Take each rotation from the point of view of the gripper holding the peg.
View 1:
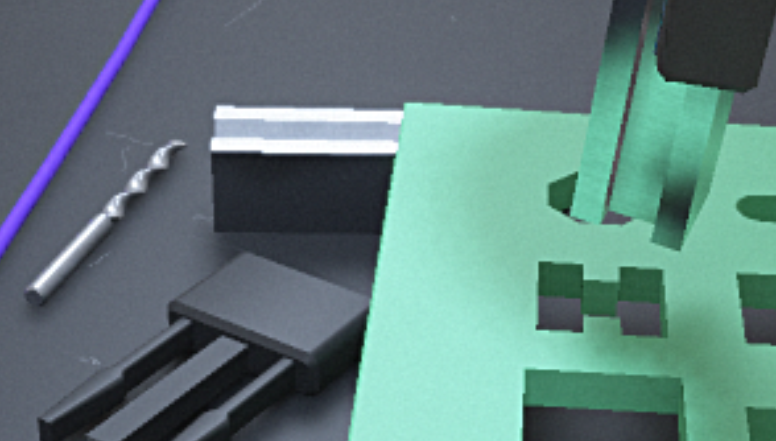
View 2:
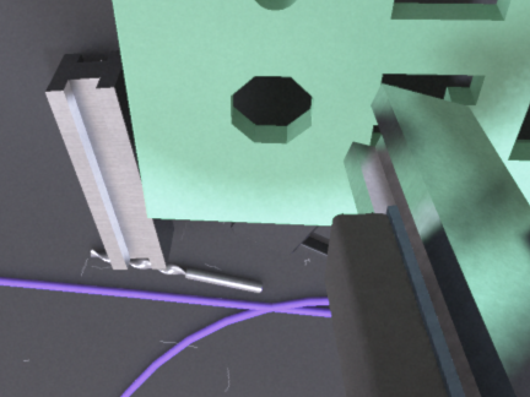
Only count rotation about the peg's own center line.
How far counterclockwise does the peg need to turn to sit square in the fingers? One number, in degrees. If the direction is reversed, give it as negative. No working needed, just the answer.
17
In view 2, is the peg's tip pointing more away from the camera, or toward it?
away
